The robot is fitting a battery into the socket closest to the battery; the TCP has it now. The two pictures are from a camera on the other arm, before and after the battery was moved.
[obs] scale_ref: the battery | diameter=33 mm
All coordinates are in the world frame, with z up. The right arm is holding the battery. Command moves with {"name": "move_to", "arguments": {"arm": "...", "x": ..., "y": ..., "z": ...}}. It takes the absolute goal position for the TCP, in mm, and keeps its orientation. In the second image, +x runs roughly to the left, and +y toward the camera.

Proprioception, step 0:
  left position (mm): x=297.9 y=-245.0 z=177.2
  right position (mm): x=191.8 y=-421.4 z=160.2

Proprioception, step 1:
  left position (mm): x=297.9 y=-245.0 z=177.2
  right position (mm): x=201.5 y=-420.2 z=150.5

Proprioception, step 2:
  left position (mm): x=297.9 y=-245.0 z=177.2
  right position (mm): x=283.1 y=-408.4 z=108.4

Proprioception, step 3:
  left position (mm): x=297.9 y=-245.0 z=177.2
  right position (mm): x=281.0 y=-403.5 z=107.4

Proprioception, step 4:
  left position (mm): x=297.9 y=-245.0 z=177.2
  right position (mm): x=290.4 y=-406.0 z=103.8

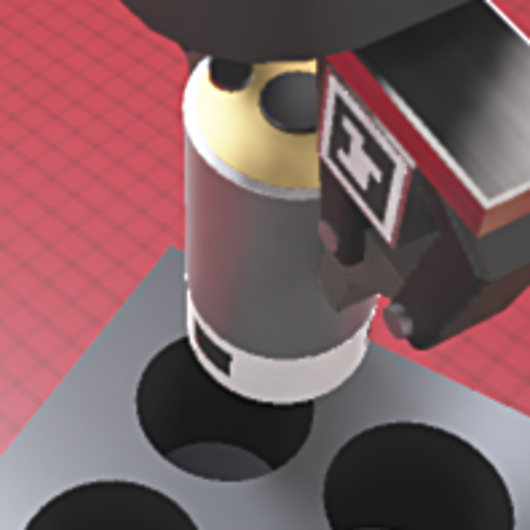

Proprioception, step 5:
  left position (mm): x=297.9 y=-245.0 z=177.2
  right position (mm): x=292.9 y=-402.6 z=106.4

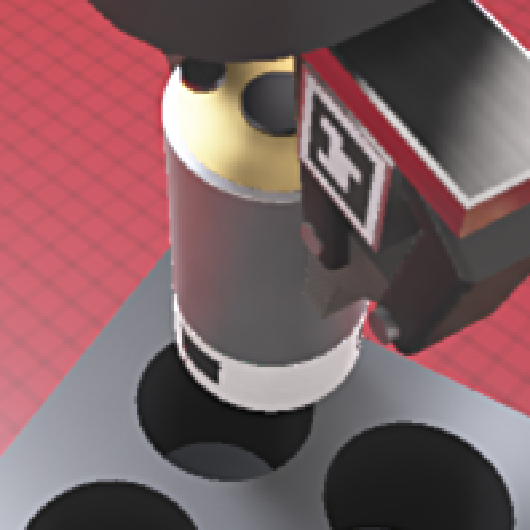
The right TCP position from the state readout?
x=292.9 y=-402.6 z=106.4
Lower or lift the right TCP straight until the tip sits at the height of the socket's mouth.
{"name": "move_to", "arguments": {"arm": "right", "x": 292.9, "y": -402.6, "z": 87.7}}
